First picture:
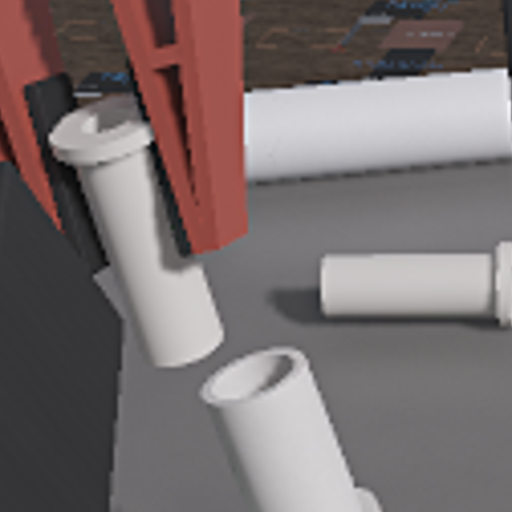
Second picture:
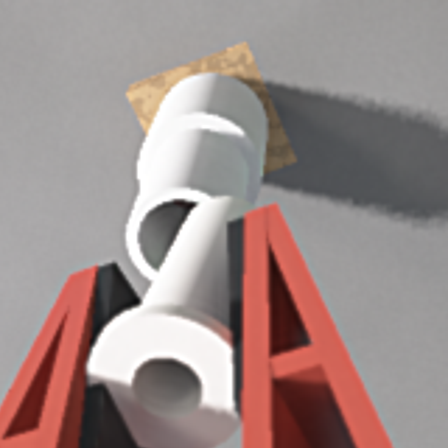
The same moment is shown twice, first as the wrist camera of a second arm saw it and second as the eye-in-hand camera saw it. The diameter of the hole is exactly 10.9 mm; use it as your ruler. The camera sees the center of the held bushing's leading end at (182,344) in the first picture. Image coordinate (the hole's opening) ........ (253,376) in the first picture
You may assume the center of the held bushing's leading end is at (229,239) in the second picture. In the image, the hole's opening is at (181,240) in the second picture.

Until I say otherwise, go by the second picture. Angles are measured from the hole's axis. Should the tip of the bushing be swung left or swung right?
It should be swung left.

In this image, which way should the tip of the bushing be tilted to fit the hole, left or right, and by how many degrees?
Left, 6 degrees

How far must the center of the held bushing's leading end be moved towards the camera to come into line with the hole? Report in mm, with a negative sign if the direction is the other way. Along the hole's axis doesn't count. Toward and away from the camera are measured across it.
-5

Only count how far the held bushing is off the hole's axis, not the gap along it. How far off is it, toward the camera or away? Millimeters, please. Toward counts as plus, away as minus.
+5 mm
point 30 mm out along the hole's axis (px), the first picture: (168,161)
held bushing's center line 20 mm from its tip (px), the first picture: (134,203)
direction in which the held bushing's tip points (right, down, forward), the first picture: [0.24, 0.86, 0.45]
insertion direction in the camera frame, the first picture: [0.31, 0.87, 0.39]
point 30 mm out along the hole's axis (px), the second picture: (144,376)
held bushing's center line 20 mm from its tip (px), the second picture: (193,324)
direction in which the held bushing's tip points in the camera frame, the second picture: [0.17, -0.49, 0.86]
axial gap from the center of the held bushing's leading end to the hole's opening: 6 mm
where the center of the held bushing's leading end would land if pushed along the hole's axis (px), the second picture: (233,216)
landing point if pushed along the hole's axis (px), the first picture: (200,389)

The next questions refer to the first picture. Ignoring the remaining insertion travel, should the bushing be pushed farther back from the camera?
No.

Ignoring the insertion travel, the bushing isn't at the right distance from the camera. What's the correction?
Bring it closer to the camera.
